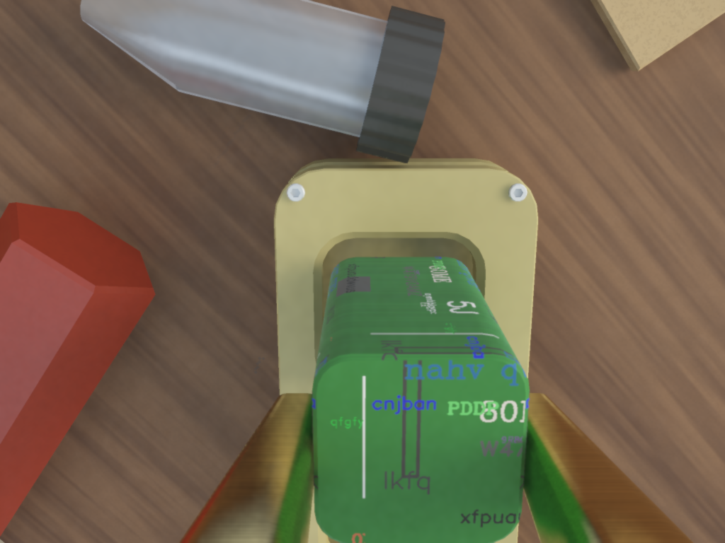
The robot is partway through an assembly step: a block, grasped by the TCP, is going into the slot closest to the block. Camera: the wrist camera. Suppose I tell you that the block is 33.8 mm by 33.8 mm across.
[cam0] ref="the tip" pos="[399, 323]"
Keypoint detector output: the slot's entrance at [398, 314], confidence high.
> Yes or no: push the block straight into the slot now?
Yes. It's lined up and straight, so slide it straight in.
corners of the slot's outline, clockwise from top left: [320, 239], [479, 239], [472, 385], [323, 385]
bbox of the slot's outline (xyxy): [320, 239, 479, 385]
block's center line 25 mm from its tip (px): [405, 363]
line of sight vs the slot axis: 19°
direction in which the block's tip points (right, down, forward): [0.00, -0.26, 0.97]
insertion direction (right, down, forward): [0.00, -0.26, 0.97]
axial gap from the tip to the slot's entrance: 3.2 mm
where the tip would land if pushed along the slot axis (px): [399, 319]
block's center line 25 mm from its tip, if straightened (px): [405, 363]
